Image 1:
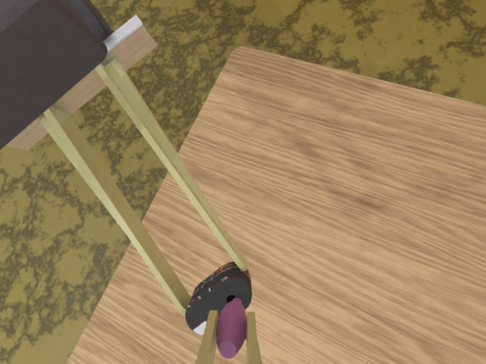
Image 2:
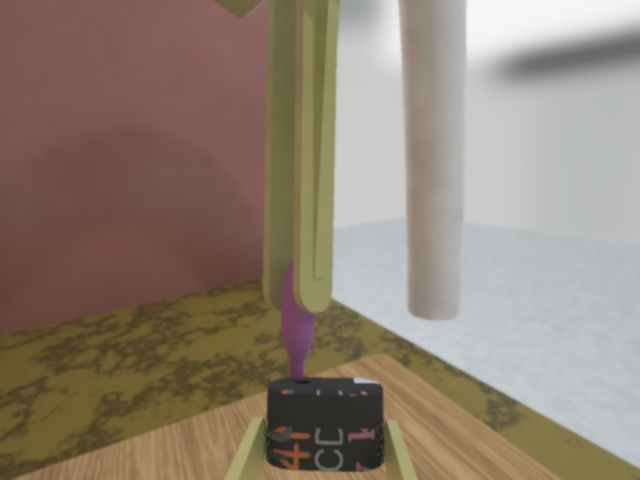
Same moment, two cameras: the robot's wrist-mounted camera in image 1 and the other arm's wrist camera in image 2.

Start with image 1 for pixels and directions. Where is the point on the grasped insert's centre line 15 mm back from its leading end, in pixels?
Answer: (233, 322)
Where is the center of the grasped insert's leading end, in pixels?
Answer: (237, 301)
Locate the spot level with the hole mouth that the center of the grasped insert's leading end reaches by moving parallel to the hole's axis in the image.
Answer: (237, 300)
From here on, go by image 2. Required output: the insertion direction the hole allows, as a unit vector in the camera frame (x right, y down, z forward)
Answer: [-0.01, 0.99, -0.16]
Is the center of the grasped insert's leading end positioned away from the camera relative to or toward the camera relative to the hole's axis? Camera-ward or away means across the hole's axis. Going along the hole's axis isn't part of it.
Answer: away
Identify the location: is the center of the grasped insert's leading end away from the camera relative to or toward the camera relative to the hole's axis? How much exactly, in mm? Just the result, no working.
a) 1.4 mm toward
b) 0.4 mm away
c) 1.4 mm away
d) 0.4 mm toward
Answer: c
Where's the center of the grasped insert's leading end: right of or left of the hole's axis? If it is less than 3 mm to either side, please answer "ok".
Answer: ok
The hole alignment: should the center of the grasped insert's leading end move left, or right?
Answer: right
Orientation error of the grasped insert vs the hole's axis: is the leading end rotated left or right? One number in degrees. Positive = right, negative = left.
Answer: 0
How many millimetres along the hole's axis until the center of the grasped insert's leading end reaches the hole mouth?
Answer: 0.8 mm
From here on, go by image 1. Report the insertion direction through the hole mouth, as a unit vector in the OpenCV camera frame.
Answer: [0.00, -0.05, 1.00]
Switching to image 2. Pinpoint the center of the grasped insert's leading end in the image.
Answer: (296, 377)
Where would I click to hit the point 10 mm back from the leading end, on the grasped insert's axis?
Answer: (297, 336)
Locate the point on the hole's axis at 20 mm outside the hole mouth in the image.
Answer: (303, 299)
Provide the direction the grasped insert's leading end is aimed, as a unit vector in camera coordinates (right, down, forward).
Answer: [-0.02, 1.00, -0.08]
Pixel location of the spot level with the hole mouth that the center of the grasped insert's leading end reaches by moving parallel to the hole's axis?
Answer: (296, 380)
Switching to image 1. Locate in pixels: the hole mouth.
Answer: (231, 299)
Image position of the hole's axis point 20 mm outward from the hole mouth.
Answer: (228, 332)
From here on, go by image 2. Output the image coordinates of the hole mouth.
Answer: (302, 382)
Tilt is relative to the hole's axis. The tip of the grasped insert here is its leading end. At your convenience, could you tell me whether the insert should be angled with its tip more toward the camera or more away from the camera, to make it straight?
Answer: Toward
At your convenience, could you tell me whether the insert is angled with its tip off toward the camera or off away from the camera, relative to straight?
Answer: Away
